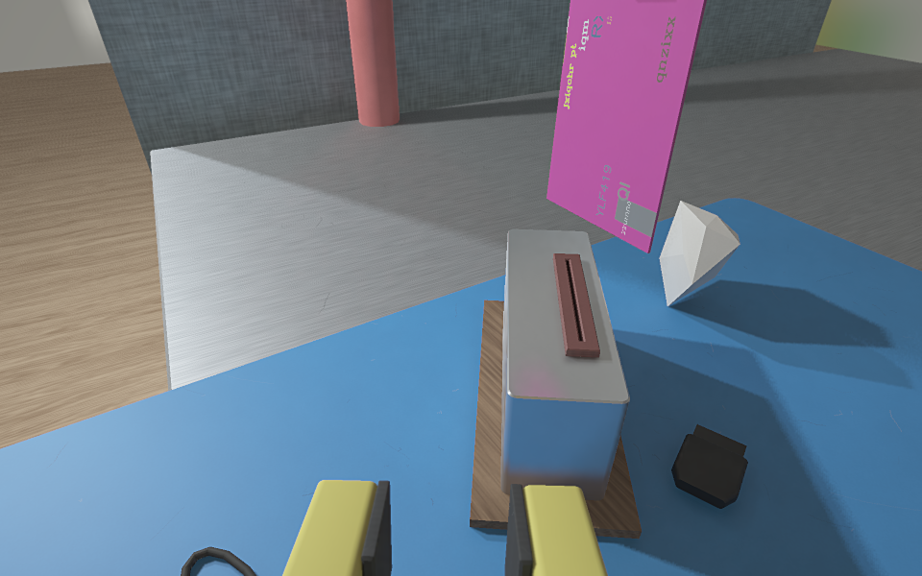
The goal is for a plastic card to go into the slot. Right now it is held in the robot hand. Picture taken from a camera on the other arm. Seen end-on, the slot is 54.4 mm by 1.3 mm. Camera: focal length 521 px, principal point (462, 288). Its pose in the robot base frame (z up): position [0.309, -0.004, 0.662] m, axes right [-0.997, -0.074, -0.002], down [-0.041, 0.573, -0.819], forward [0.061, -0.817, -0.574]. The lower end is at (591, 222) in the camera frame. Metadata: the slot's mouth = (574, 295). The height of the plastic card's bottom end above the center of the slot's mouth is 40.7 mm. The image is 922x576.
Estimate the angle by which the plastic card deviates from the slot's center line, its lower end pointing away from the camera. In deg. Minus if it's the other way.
-8.7

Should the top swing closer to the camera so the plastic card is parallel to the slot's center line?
yes

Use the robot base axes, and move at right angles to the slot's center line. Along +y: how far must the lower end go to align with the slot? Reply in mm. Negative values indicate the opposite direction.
-16

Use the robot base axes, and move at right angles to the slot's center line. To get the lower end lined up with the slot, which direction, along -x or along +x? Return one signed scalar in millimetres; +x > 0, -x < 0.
-1

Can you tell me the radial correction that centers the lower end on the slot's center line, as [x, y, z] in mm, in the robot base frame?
[-0.8, -16.0, 0.0]

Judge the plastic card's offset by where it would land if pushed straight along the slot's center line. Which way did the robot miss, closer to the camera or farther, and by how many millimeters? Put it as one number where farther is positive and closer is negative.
-16 mm

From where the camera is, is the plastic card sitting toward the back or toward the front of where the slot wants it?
front

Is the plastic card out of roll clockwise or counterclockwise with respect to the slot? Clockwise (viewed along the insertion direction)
counterclockwise

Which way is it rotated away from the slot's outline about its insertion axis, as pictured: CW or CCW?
CCW

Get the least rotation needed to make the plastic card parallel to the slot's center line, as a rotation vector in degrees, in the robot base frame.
[-8, 2, 0]

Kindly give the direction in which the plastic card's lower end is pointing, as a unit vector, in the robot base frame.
[0.04, 0.15, -0.99]

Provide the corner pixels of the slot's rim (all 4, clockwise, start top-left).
(566, 260), (569, 260), (583, 338), (579, 338)

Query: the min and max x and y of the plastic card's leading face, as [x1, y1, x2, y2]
[548, 199, 646, 252]

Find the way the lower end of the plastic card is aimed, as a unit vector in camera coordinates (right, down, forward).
[-0.04, 0.89, 0.45]

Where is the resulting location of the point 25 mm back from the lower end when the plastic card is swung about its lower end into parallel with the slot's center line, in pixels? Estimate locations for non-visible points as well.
(603, 148)

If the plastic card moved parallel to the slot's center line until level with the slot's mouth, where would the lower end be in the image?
(576, 320)

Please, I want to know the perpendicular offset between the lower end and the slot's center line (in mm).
16
